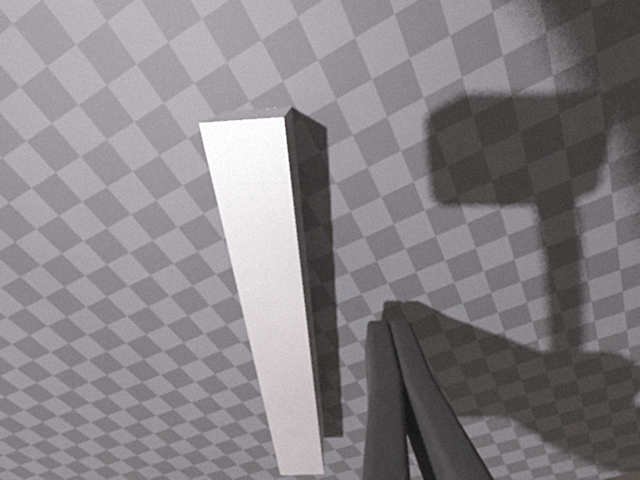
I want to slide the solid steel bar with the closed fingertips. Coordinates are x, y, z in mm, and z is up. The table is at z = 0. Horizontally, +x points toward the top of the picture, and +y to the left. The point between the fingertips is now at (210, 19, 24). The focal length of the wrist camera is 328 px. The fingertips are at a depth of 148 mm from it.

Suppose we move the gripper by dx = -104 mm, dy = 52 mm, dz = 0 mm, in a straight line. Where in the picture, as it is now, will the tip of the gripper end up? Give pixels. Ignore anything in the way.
(284, 464)

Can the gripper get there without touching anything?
No
